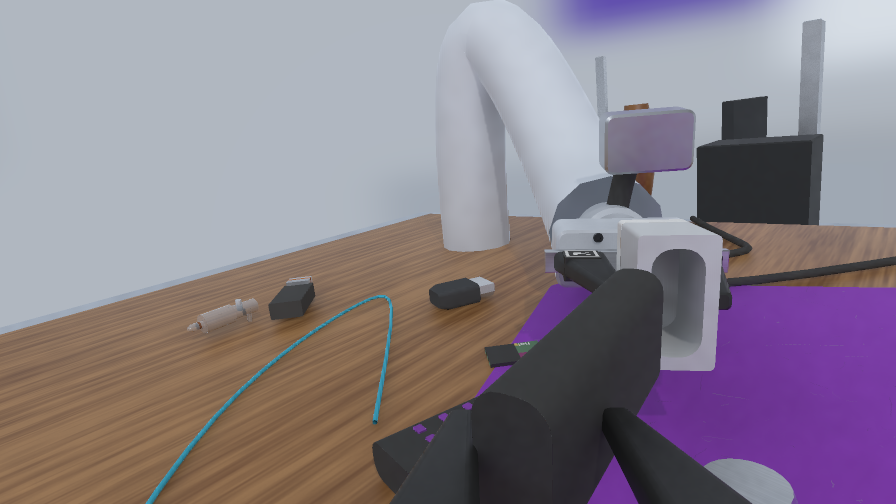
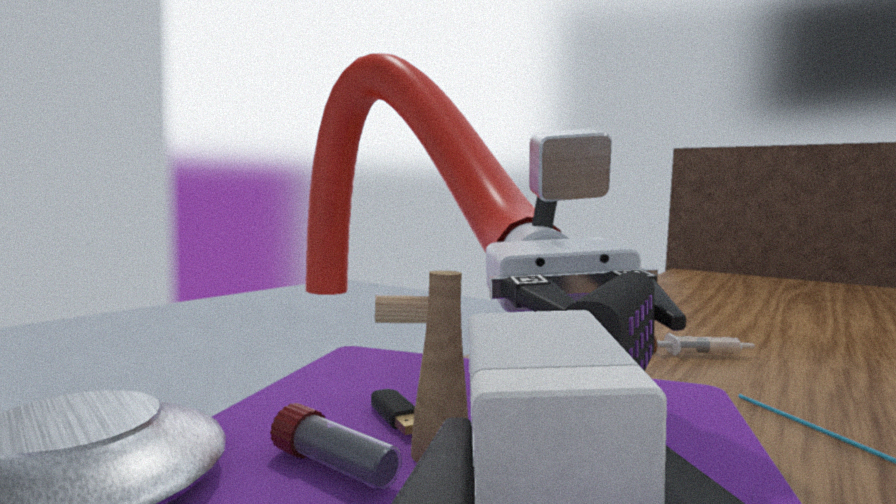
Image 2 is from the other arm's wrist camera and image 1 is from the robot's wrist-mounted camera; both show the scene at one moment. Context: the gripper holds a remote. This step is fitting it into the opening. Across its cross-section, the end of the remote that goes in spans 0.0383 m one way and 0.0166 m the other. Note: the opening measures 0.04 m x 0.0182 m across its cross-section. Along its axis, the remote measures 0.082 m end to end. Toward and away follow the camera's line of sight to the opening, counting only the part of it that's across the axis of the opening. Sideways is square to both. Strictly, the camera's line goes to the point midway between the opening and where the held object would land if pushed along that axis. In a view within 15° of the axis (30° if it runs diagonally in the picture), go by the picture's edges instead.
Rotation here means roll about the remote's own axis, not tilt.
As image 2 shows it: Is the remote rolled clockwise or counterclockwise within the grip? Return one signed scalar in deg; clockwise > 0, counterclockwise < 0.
2
